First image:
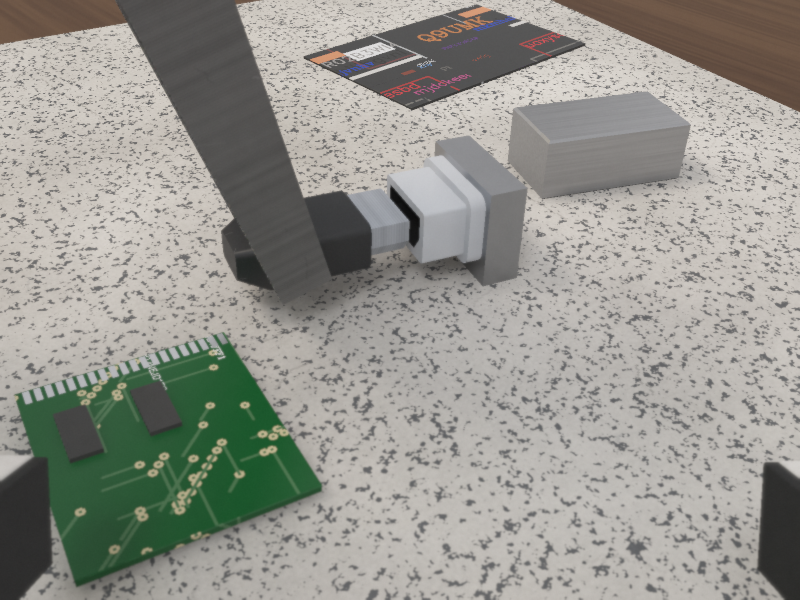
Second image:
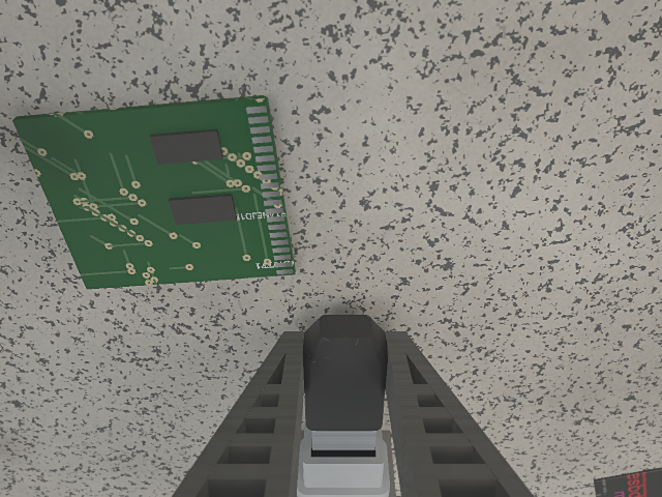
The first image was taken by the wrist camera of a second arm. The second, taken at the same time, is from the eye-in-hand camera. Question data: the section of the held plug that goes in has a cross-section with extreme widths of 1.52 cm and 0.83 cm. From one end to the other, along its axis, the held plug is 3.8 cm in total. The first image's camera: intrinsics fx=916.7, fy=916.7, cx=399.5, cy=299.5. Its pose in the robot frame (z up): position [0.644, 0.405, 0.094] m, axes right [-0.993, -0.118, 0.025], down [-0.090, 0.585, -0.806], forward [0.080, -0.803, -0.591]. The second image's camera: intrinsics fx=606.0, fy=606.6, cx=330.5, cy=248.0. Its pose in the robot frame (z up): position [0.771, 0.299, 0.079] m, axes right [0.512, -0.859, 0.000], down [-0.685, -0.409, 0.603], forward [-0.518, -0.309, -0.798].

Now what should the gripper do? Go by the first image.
It's lined up and straight, so guide it straight in.
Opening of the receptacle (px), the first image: (404, 218)
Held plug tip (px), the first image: (395, 220)
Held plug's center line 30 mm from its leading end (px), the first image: (265, 247)
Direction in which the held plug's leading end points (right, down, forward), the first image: [0.91, -0.22, 0.34]
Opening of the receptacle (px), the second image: (343, 441)
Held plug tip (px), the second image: (343, 436)
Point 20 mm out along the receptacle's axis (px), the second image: (344, 388)
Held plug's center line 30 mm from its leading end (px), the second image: (345, 351)
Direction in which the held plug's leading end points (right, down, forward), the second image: [0.00, 0.80, 0.60]
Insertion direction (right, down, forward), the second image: [0.00, 0.80, 0.60]
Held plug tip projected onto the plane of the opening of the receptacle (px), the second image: (343, 441)
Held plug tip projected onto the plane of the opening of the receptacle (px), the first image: (404, 218)
